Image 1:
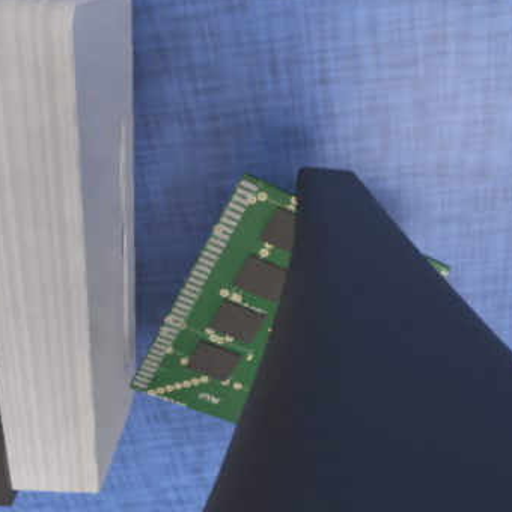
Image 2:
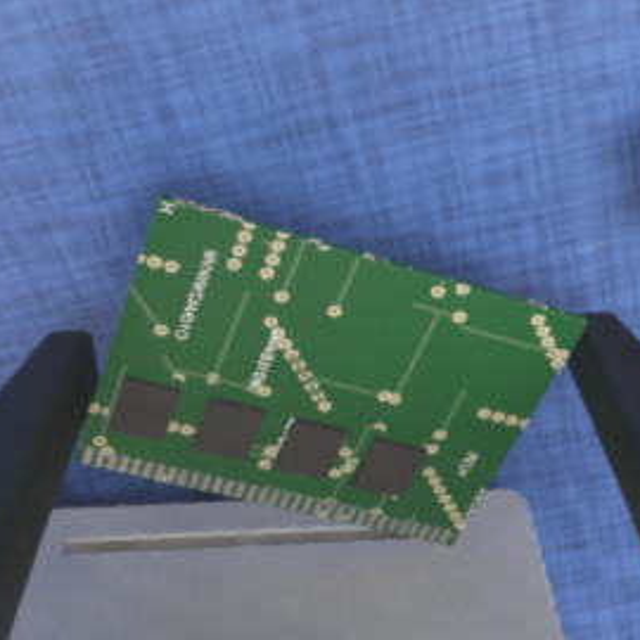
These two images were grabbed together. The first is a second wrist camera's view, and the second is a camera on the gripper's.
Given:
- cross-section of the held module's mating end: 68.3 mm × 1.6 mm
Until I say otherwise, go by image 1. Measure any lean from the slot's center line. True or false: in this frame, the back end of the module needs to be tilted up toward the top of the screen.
True
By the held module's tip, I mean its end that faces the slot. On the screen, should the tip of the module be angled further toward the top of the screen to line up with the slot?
No
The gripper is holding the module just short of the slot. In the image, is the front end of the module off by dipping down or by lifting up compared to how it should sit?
up
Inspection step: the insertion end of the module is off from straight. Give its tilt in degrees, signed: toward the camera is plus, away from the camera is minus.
13°
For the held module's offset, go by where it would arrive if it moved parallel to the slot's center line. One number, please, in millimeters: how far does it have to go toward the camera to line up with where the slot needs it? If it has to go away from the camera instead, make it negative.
-1 mm
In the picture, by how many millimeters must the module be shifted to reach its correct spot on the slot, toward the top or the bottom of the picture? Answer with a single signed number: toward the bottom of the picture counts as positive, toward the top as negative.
-6 mm
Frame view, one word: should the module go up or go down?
up
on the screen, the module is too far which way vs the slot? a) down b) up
a
